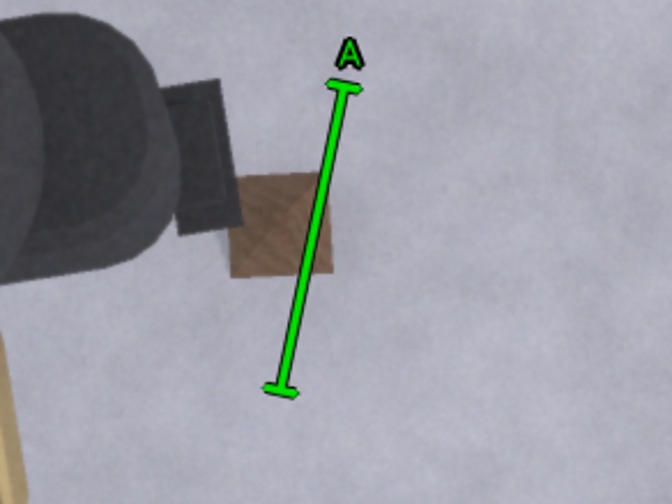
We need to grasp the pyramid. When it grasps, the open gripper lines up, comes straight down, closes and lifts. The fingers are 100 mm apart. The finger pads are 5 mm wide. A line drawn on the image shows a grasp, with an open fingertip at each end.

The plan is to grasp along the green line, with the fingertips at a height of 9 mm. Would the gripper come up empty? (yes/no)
yes
